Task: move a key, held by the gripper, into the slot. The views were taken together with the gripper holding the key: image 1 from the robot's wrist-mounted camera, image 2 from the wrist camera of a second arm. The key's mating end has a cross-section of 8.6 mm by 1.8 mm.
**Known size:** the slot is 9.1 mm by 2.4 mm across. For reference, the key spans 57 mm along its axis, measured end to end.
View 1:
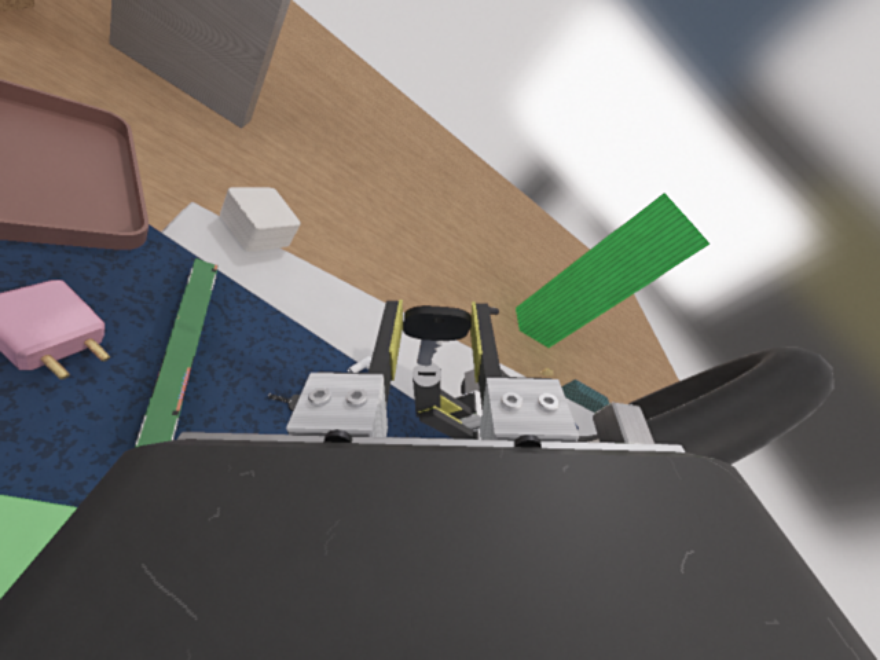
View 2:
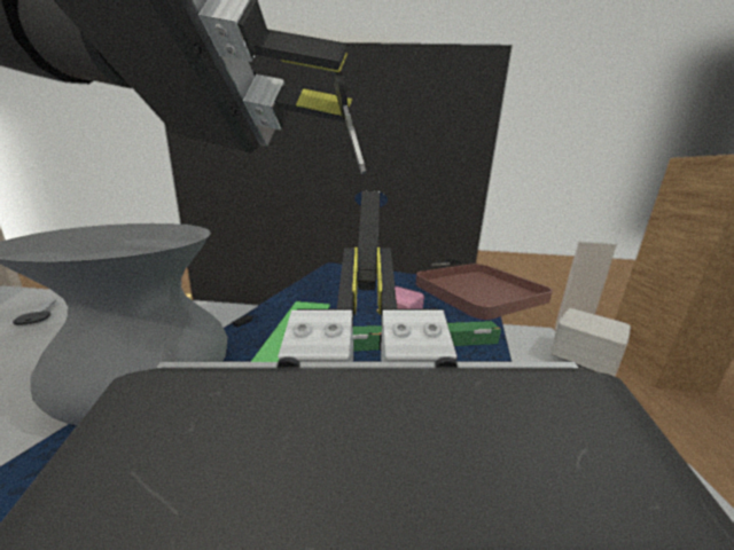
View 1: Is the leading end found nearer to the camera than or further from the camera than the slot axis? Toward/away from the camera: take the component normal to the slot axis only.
nearer

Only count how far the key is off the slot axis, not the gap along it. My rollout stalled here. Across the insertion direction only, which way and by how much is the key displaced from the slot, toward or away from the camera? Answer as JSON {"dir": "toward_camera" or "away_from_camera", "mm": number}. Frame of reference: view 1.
{"dir": "toward_camera", "mm": 4}

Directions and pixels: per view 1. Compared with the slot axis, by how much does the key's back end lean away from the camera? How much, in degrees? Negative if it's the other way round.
-18

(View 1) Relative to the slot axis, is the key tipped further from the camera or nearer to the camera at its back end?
nearer

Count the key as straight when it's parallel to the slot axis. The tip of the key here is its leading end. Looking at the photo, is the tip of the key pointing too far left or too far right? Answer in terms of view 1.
It's pointing too far left.

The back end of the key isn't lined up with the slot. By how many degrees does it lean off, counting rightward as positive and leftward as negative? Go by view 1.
+6°

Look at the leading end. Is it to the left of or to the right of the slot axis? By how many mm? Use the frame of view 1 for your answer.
left, 1 mm

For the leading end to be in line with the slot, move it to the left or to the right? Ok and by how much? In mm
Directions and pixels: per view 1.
right, 1 mm
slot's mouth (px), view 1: (427, 373)
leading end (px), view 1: (425, 364)
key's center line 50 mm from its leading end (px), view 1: (438, 319)
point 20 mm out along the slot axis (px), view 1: (426, 349)
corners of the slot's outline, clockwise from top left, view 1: (418, 371), (436, 371), (436, 376), (417, 375)
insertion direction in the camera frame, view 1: [-0.01, 0.66, 0.75]
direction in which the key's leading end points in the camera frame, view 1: [-0.12, 0.40, 0.91]
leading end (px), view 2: (363, 172)
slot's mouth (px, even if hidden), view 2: (371, 199)
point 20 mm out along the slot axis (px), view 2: (373, 161)
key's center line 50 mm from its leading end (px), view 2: (337, 82)
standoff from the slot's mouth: 14 mm
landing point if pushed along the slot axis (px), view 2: (361, 199)
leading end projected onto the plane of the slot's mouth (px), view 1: (426, 380)
